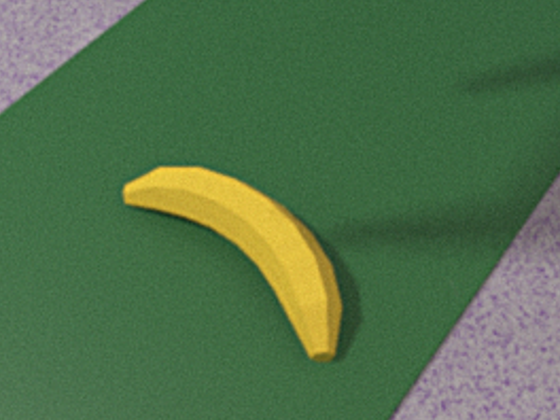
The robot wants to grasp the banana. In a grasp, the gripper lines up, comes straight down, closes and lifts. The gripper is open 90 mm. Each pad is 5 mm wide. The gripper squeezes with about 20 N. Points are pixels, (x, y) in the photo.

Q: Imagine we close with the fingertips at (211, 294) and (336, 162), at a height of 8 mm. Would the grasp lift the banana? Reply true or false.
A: true
